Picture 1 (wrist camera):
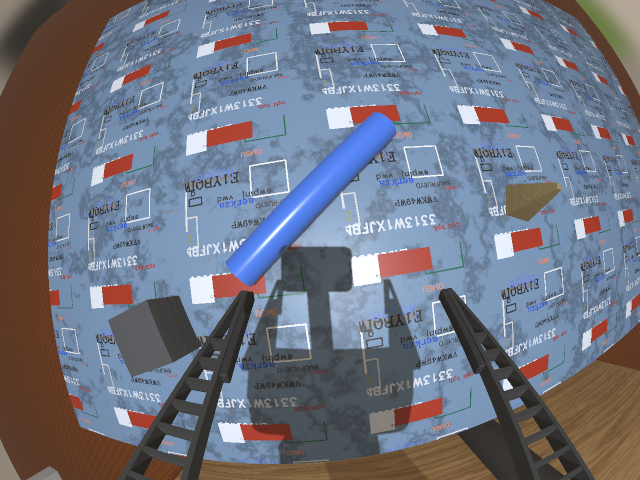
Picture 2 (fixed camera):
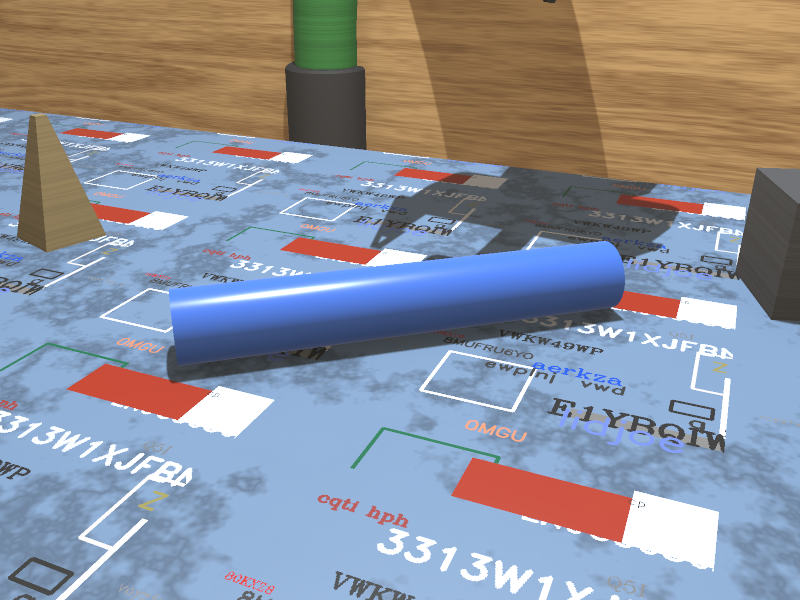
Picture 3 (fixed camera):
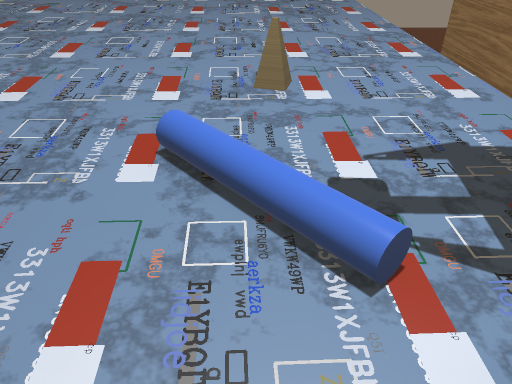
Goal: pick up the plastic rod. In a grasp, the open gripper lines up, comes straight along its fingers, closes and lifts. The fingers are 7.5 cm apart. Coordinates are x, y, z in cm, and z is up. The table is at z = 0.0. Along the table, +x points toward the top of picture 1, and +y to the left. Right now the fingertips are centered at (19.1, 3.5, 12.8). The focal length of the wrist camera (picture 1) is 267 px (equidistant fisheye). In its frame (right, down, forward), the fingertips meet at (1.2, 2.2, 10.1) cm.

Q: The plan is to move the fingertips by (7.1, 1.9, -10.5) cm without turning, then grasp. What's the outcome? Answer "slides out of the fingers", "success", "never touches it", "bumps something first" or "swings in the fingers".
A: slides out of the fingers

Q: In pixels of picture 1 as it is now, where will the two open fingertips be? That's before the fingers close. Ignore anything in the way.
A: (267, 196) and (358, 196)

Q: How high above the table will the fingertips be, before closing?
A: 2.3 cm

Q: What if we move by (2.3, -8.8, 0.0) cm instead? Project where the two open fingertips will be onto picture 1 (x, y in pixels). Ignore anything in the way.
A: (463, 236) and (567, 237)

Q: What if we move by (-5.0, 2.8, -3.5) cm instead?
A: (225, 375) and (360, 380)
